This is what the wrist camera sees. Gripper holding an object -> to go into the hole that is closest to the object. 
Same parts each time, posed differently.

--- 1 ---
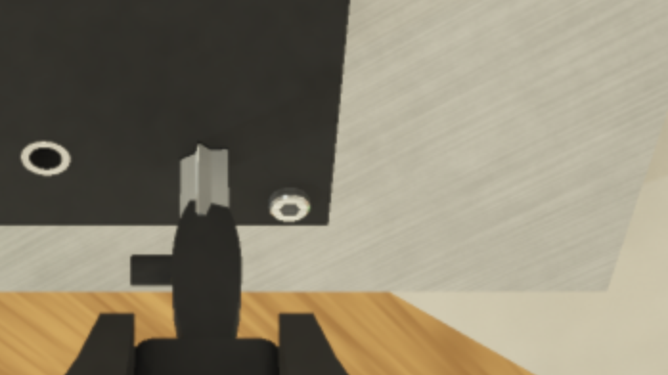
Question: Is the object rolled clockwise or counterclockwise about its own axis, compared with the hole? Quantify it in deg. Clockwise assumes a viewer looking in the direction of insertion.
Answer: 0 degrees

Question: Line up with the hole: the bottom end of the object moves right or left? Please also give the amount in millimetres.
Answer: 0.0 mm

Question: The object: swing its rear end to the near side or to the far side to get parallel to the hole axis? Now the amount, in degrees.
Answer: 0 degrees

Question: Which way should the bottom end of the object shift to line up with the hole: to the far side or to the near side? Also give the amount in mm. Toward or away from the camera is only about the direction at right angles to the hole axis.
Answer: 0.0 mm

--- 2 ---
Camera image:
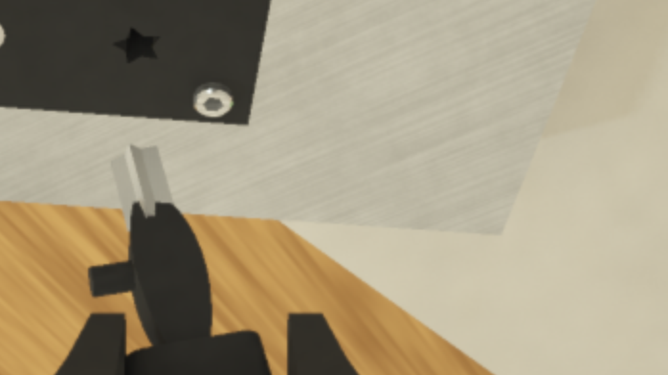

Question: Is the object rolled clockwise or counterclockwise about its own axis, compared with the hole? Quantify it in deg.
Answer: Counterclockwise, 2 degrees

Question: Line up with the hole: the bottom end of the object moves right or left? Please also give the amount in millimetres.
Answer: Left, 0.5 mm

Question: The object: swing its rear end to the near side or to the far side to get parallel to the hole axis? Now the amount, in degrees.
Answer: Near side, 2 degrees

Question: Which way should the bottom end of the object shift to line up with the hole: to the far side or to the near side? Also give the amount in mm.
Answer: Near side, 6.0 mm

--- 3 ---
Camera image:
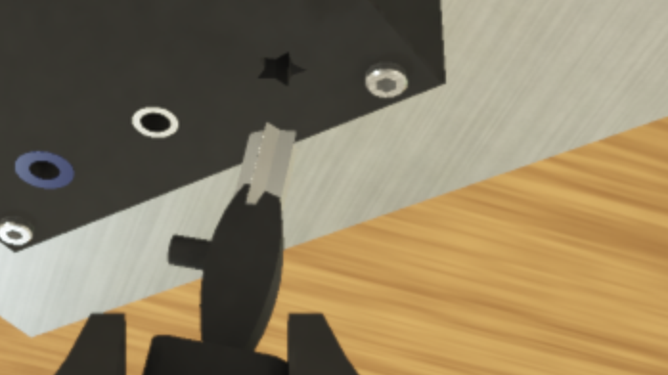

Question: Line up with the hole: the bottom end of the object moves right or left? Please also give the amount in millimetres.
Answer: Left, 0.1 mm

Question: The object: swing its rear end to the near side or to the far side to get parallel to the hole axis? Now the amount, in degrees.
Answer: Near side, 7 degrees

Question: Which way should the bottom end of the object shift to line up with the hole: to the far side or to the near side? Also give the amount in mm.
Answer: Near side, 1.4 mm

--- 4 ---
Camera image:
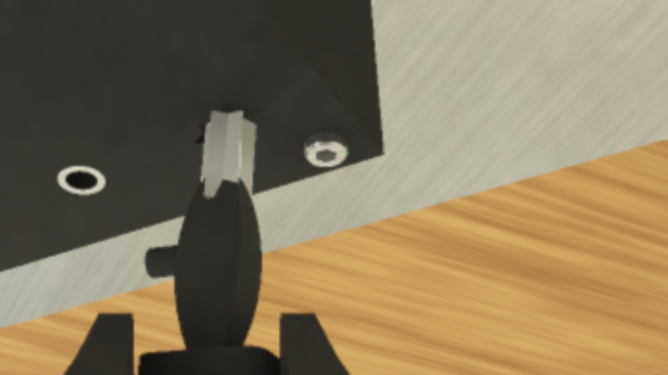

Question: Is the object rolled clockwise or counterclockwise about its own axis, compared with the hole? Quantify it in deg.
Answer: Clockwise, 4 degrees

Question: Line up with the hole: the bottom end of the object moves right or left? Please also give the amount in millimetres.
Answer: Left, 1.4 mm

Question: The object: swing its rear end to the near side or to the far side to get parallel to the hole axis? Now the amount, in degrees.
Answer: Near side, 11 degrees

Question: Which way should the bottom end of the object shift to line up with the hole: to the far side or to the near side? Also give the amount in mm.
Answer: Far side, 3.9 mm

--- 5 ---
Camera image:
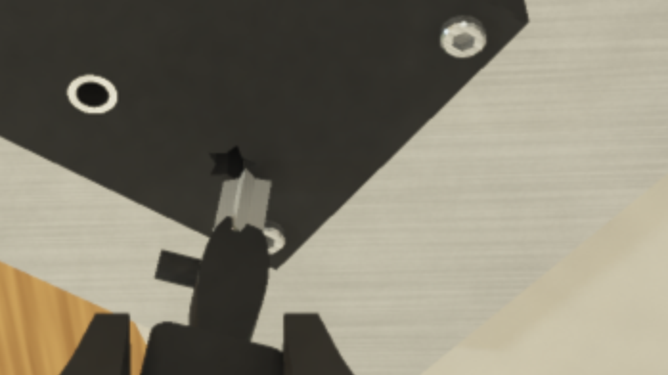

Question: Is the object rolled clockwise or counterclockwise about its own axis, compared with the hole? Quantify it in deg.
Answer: Counterclockwise, 22 degrees

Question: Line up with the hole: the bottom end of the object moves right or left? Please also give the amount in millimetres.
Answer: Left, 2.5 mm

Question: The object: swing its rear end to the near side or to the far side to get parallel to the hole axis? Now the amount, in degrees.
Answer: Far side, 5 degrees

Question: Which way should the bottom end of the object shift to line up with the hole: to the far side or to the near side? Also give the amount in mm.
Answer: Near side, 2.1 mm

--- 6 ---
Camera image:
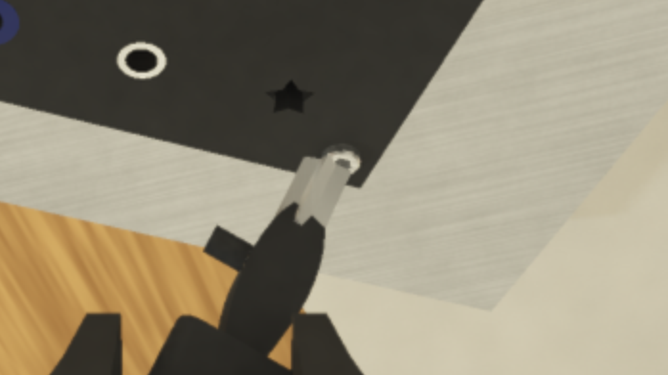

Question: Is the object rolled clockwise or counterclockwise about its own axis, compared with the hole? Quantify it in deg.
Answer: Counterclockwise, 2 degrees

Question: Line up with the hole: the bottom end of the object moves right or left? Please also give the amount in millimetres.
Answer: Left, 4.1 mm

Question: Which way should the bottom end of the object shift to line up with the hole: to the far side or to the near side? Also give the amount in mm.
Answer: Near side, 0.8 mm

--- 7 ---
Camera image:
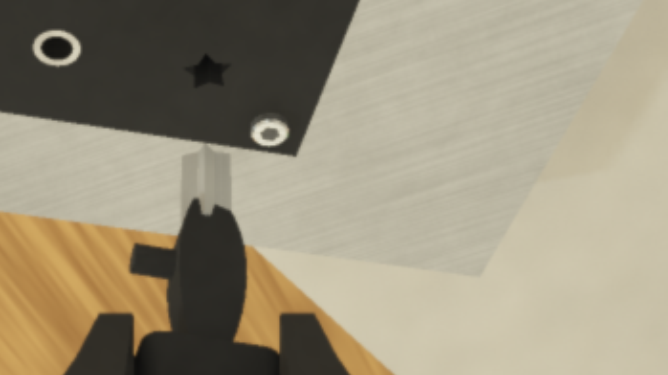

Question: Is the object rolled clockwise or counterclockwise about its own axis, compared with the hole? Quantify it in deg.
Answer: Clockwise, 1 degree

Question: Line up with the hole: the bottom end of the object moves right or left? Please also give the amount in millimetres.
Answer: Right, 0.5 mm

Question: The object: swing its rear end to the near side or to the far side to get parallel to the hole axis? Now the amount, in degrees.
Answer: Near side, 1 degree

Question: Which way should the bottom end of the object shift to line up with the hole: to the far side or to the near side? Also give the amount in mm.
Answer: Near side, 2.0 mm

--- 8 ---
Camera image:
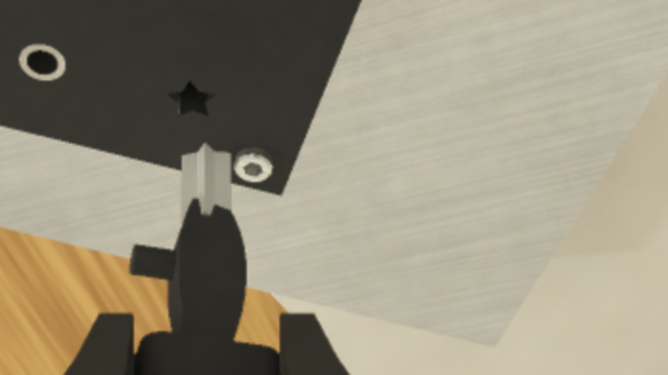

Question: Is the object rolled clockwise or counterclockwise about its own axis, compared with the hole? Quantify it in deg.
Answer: 0 degrees

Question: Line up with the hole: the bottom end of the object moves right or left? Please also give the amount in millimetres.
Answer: Left, 3.1 mm

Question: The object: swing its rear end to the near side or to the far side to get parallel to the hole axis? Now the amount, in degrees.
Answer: Near side, 3 degrees

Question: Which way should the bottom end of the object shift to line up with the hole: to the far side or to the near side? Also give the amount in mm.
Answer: Near side, 0.1 mm
